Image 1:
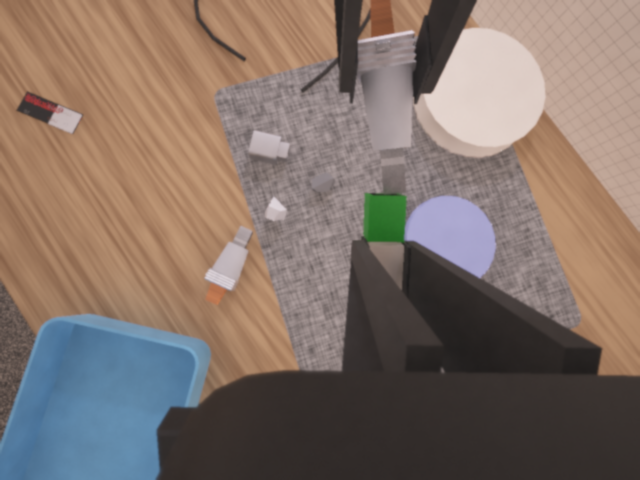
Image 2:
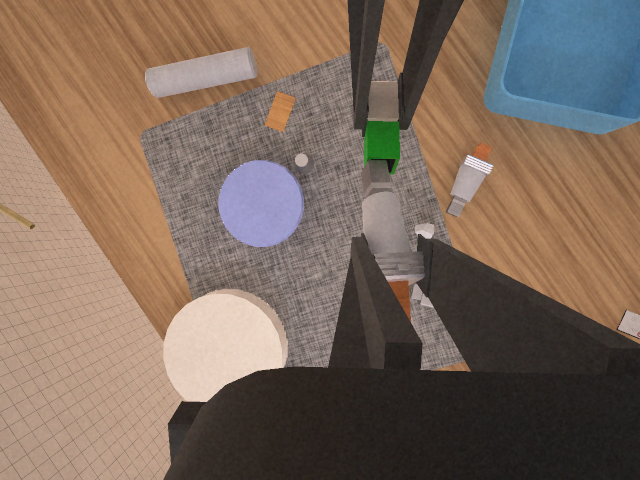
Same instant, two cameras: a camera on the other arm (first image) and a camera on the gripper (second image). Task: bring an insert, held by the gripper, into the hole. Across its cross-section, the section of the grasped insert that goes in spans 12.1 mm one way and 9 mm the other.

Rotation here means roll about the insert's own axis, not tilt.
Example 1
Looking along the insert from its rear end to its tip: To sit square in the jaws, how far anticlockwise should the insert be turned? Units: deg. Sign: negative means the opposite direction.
11
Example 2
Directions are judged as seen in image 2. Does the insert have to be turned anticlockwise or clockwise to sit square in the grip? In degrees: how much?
Anticlockwise, 11 degrees
